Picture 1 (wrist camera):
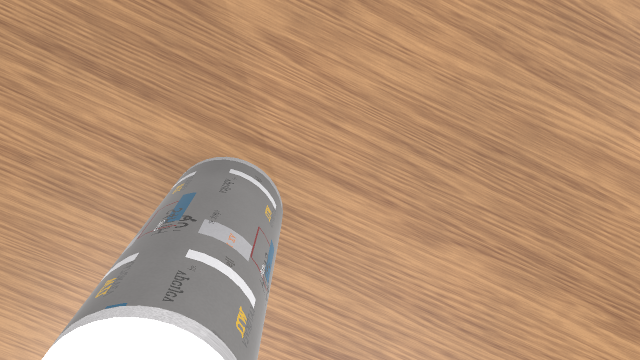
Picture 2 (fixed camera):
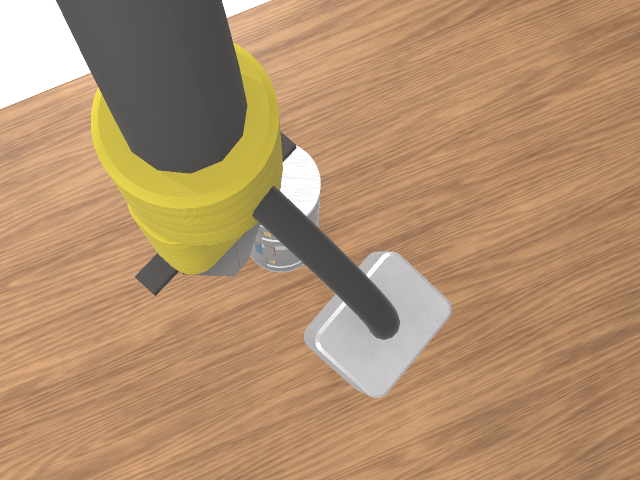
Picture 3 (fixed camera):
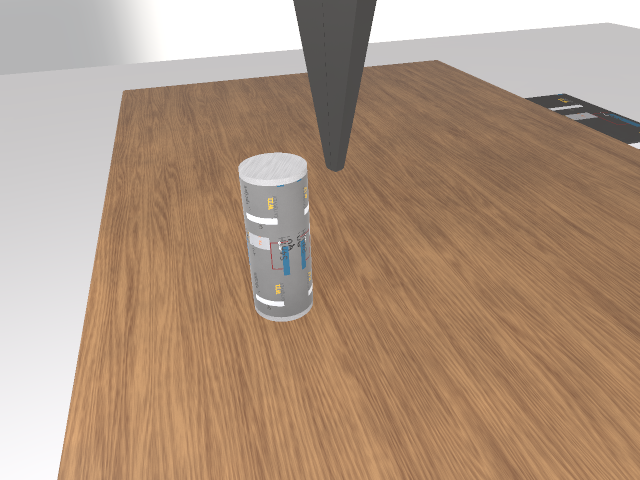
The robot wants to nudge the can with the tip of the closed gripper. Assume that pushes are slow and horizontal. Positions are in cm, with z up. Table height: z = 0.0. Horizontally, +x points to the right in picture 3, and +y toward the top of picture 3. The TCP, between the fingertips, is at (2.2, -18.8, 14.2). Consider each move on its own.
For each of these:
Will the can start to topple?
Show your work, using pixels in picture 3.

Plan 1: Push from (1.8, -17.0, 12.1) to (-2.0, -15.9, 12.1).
Center of mass: (278, 239)
Path: (329, 185) to (280, 180)
The push is 12.1 cm up, and the edge of the base is 2.6 cm past the center of mass.
Tipping takes table friction over about 0.2, and most tables have more.
Answer: Yes

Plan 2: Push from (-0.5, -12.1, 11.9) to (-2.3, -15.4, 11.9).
Center of mass: (278, 239)
Path: (300, 164) to (277, 181)
The push is 11.9 cm up, and the edge of the base is 2.6 cm past the center of mass.
Tipping takes table friction over about 0.2, and most tables have more.
Answer: Yes
